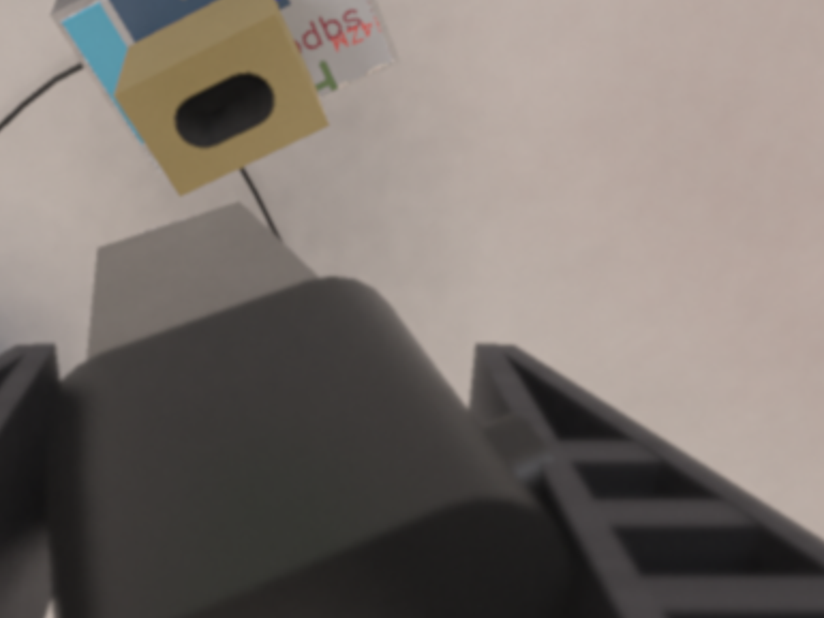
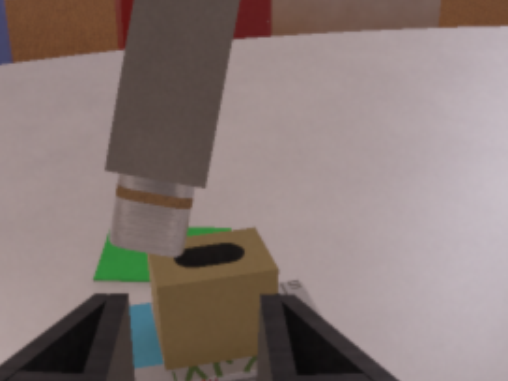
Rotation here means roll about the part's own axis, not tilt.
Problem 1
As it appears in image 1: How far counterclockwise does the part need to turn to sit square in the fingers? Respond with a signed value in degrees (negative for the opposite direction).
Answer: -16
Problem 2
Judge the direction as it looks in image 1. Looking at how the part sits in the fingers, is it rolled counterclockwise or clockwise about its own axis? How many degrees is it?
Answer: counterclockwise, 16°
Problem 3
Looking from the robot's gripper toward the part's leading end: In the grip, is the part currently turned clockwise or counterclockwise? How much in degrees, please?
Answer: counterclockwise, 16°
